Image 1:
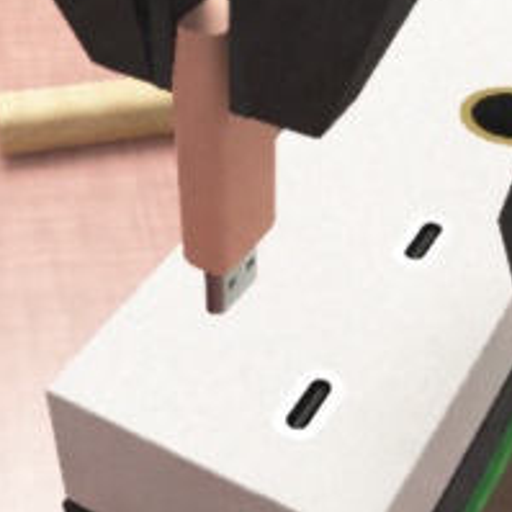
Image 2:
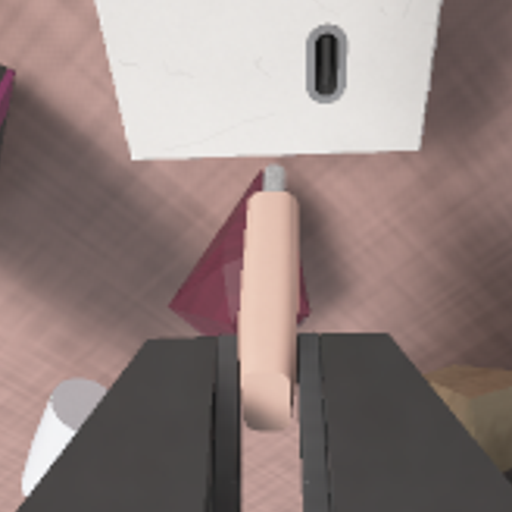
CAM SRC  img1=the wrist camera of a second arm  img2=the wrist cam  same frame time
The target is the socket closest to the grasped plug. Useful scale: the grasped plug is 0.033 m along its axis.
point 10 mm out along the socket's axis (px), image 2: [331, 111]
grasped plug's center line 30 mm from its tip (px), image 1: [224, 37]
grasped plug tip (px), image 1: [232, 293]
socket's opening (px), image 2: [326, 65]
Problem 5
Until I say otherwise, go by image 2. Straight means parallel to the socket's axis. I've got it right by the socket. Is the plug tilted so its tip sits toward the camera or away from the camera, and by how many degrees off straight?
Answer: Tip away from the camera, 3°
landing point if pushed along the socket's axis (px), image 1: [234, 407]
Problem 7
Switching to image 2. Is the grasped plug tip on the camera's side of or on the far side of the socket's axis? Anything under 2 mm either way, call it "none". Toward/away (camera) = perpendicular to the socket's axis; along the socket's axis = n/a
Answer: far side
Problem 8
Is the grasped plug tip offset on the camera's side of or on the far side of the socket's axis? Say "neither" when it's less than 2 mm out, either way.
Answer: far side
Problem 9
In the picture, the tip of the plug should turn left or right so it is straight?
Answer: left
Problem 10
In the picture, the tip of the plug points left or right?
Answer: right
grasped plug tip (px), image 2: [275, 192]
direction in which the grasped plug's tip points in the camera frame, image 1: [0.06, 0.77, 0.63]
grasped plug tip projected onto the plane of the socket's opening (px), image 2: [272, 100]
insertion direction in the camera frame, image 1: [0.05, 0.73, 0.68]
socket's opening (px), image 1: [309, 403]
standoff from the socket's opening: 18.8 mm
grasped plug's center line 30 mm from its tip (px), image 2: [267, 381]
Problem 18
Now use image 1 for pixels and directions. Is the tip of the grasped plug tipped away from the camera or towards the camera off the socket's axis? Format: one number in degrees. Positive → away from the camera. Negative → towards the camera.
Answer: -4
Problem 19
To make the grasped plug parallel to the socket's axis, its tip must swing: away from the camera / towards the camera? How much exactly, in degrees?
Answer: away, 4°
